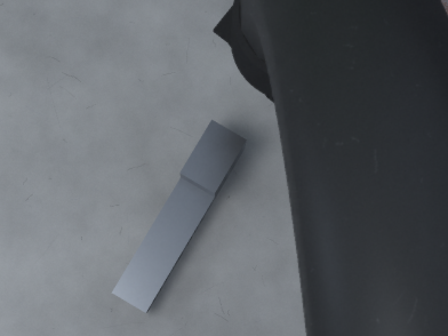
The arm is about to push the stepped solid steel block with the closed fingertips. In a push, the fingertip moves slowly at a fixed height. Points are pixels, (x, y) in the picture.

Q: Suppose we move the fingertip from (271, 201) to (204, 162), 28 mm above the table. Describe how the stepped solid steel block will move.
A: It slides, and turns counterclockwise by about 20° (seen from above).
